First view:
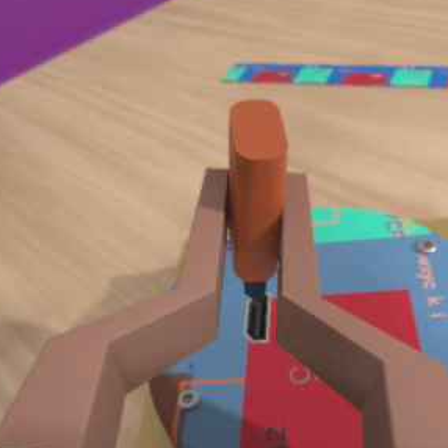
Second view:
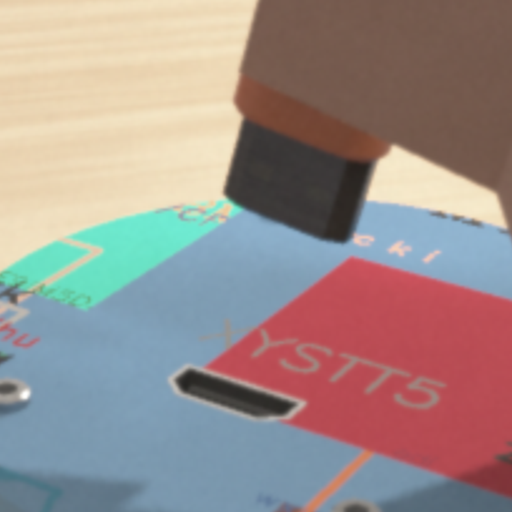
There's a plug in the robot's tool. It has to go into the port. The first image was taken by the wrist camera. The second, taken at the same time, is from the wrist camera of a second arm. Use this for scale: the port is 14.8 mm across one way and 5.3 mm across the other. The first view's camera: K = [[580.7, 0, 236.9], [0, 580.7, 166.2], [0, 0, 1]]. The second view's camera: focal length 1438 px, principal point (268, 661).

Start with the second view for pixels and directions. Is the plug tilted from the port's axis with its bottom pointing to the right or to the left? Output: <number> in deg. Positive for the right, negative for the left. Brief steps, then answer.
Bottom at (284, 219)
10 mm back along its center line: (313, 122)
If it were straight, that would be at (287, 121)
The difference has a component of 26.2 px to the right
At about 10.18 px/mm, that's 26.2 / 10.18 = 2.6 mm
Its upper end leans asin(2.6 / 10) = 15° that way, so its bottom points to the left
Answer: -15
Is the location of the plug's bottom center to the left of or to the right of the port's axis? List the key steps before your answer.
Bottom at (284, 219), port at (231, 395)
Gap along the axis ≈ 20.7 mm
Pushed straight in, it lands at (279, 397)
Its miss has a component of 48.0 px to the right
Scale that way ≈ 8.95 px/mm
Offset = 48.0 / 8.95 = 5.4 mm
Answer: right
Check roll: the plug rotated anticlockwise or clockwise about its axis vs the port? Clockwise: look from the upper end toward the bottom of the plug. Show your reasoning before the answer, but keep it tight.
Across its bottom, its midline runs from (222, 194) to (346, 244)
Matched to the port, that would run from (228, 192) to (342, 246)
So it's rolled about 11° anticlockwise
Answer: anticlockwise
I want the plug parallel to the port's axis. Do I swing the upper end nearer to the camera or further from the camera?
nearer
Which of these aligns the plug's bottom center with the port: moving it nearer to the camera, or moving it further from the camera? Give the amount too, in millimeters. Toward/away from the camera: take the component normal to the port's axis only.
0.3 mm further
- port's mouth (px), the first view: (257, 317)
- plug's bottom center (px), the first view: (251, 274)
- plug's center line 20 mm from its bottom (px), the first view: (253, 221)
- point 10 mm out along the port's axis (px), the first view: (250, 291)
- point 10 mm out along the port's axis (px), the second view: (231, 313)
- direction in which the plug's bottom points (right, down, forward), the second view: [-0.28, 0.79, 0.55]
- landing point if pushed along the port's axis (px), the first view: (266, 331)
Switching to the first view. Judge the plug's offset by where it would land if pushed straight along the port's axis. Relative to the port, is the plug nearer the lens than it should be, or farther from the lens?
Nearer
